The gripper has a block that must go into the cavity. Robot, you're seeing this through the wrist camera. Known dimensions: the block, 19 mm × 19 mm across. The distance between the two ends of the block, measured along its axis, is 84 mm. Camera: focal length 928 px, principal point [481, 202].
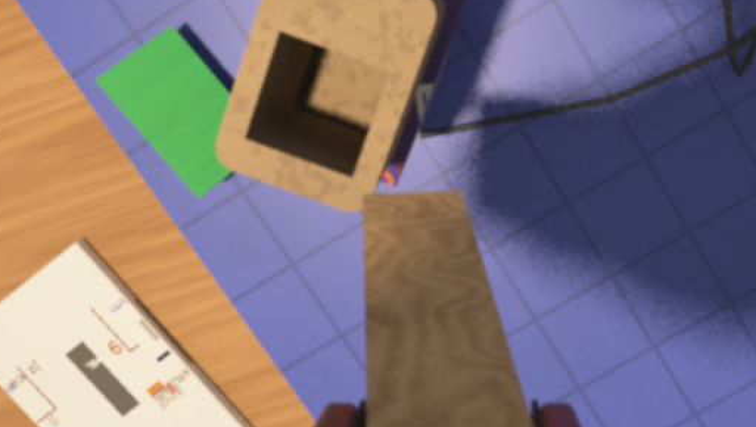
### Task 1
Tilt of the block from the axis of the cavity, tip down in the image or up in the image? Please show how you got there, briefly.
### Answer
Tip at [412, 235]
50 mm back along its center line: [432, 368]
If it were straight, that would be at [389, 325]
The difference has a component of 45.7 px down in the image
At about 6.45 px/mm, that's 45.7 / 6.45 = 7.1 mm
Its back end leans asin(7.1 / 50) = 8° that way, so its tip points up in the image
Answer: up
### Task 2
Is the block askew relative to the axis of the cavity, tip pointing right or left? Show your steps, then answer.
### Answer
Tip at [412, 235]
50 mm back along its center line: [432, 368]
If it were straight, that would be at [389, 325]
The difference has a component of 41.9 px right
At about 6.87 px/mm, that's 41.9 / 6.87 = 6.1 mm
Its back end leans asin(6.1 / 50) = 7° that way, so its tip points left
Answer: left
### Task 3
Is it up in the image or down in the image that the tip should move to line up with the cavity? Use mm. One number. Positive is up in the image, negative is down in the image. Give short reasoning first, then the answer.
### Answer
Tip at [412, 235], cavity at [316, 105]
Gap along the axis ≈ 9.3 mm
Pushed straight in, it lands at [415, 223]
Its miss has a component of 118.2 px down in the image
Scale that way ≈ 4.83 px/mm
Offset = 118.2 / 4.83 = 24.5 mm
Answer: 24.5
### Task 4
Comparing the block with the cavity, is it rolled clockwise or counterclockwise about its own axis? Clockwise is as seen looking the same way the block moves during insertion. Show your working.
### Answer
Across its tip, its midline runs from [368, 237] to [456, 233]
Matched to the cavity, that would run from [371, 222] to [453, 247]
So it's rolled about 21° counterclockwise
Answer: counterclockwise
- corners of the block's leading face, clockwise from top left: [367, 196], [456, 193], [456, 272], [370, 276]
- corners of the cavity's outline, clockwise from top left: [279, 30], [389, 72], [352, 178], [244, 138]
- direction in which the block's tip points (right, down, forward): [-0.13, -0.36, 0.92]
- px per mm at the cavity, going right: 5.0
